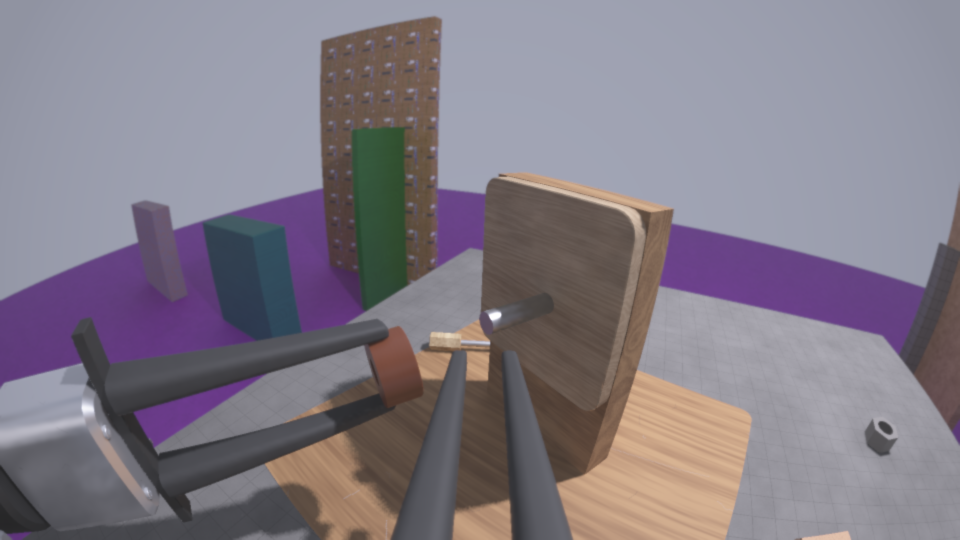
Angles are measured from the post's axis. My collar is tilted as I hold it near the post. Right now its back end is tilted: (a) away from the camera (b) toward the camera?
a
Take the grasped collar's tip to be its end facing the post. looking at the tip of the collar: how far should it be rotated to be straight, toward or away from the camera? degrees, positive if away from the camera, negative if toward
+9°
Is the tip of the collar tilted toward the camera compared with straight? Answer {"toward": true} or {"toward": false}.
{"toward": true}
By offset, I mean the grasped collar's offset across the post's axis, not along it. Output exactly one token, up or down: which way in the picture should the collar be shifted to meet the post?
up
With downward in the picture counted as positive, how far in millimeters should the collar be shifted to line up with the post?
-6.0 mm
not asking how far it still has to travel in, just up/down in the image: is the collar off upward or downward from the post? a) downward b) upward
a
